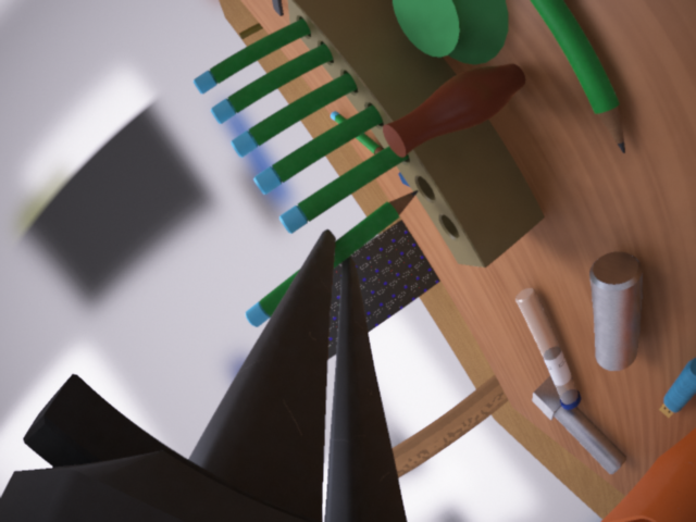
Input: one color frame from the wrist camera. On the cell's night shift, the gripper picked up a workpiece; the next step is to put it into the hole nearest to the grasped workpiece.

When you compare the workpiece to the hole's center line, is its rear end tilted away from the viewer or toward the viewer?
Away
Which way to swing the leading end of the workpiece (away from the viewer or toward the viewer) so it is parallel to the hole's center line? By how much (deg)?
Away, 3 deg
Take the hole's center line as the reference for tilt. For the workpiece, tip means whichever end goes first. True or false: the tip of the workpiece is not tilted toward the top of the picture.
False
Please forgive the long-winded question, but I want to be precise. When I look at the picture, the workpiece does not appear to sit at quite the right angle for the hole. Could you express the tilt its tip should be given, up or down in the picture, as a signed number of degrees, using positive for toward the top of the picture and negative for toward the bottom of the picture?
-4°
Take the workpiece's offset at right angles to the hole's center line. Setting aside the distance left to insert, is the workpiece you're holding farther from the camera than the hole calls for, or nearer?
Farther
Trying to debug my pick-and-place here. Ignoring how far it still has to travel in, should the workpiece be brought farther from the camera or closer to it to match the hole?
Closer
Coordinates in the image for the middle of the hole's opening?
(424, 189)
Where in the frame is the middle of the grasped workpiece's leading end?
(417, 190)
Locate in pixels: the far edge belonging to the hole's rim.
(420, 192)
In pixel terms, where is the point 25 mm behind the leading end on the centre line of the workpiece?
(377, 221)
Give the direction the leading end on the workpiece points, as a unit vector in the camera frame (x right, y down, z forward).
[0.79, -0.61, 0.02]
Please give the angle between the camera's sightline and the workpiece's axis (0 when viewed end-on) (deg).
72 deg
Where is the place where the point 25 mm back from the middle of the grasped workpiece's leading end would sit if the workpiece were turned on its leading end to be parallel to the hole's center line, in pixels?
(376, 218)
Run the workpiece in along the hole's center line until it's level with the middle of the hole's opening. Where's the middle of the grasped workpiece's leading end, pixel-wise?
(420, 189)
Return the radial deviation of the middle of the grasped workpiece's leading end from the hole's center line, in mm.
4.7 mm
